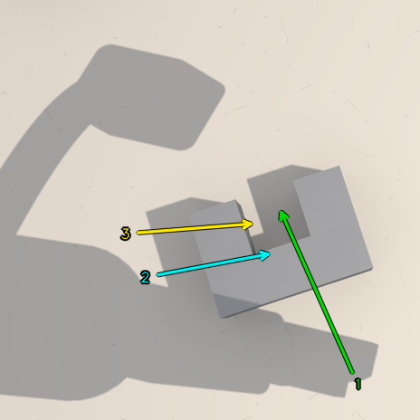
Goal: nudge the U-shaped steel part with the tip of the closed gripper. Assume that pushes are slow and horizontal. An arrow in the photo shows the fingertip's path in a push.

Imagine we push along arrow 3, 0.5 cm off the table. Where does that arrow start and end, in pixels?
From [138, 232] to [250, 223]

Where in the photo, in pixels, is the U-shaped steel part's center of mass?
[284, 249]

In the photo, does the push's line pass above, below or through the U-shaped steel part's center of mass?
Above it

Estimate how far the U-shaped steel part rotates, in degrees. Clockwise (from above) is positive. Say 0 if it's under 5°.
28
